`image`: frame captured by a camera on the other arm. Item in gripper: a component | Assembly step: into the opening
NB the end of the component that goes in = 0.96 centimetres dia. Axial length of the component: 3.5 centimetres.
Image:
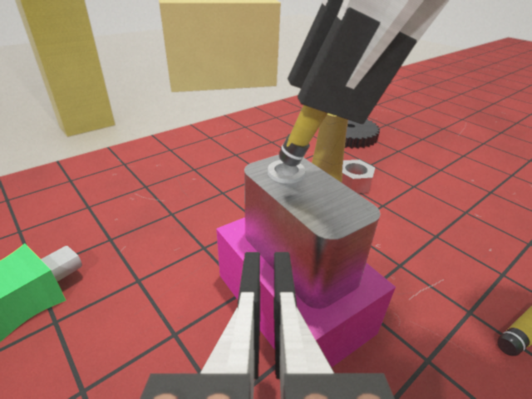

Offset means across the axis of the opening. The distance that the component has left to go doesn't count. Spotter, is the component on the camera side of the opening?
Yes
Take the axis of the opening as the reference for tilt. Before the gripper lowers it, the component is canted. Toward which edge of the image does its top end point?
Right
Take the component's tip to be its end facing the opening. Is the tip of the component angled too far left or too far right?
Too far left
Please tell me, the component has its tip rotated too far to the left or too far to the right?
Too far to the left.
